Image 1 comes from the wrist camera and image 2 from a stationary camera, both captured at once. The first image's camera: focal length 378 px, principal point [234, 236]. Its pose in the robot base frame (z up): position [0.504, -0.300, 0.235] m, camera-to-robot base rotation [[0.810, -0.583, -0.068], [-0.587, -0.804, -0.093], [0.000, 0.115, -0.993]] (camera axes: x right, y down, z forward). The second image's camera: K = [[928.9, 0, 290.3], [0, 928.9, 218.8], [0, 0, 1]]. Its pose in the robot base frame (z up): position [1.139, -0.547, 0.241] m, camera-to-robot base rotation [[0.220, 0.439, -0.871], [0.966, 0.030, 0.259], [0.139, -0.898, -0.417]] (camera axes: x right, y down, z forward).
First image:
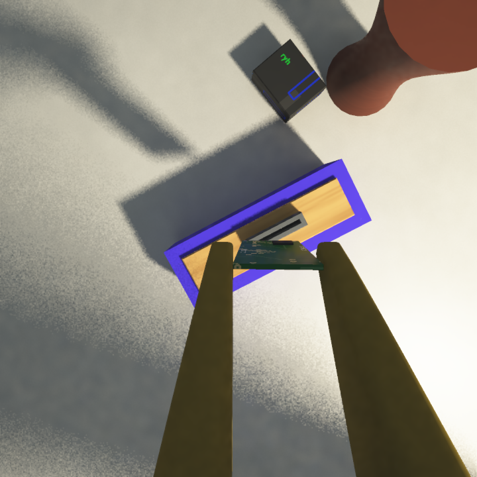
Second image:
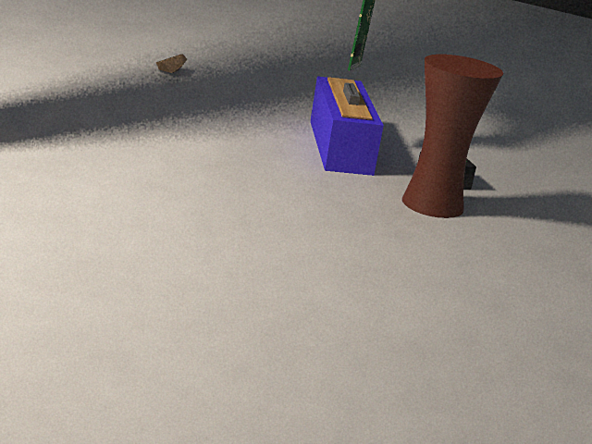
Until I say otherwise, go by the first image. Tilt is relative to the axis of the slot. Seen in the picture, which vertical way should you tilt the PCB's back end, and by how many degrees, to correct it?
Down, 2°

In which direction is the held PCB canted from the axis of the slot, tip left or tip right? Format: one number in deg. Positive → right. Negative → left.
4

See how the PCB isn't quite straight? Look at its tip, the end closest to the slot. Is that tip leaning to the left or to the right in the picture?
Right

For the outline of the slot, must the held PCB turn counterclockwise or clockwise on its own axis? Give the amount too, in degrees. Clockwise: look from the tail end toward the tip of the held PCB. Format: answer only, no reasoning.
Counterclockwise, 28°

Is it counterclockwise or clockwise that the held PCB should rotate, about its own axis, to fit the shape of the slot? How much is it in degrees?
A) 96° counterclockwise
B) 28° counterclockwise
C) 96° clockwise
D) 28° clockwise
B

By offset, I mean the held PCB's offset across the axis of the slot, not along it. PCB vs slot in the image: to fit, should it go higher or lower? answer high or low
high

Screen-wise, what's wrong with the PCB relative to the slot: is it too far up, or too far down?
It's too far down on the screen.

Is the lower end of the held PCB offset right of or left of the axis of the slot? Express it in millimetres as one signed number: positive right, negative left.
-4.7

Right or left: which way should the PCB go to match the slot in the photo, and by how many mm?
Right, 4.7 mm
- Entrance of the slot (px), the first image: [276, 233]
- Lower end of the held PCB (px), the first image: [270, 242]
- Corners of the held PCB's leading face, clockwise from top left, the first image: [242, 240], [298, 240], [298, 244], [242, 243]
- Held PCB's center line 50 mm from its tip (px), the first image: [274, 257]
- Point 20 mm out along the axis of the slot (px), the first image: [281, 237]
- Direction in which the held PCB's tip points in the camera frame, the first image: [0.06, -0.09, 0.99]
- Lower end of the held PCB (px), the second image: [354, 68]
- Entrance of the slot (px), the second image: [352, 89]
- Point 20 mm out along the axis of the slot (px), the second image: [356, 62]
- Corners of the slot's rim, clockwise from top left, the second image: [348, 83], [351, 84], [356, 94], [353, 94]
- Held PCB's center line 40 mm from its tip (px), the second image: [366, 14]
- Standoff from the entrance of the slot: 14.4 mm
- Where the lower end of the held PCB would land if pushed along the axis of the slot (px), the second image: [350, 86]
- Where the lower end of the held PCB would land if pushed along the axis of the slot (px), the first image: [267, 238]

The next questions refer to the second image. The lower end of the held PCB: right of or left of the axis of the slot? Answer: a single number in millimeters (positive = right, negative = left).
-1.3

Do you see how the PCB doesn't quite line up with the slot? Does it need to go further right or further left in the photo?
It needs to go further right.
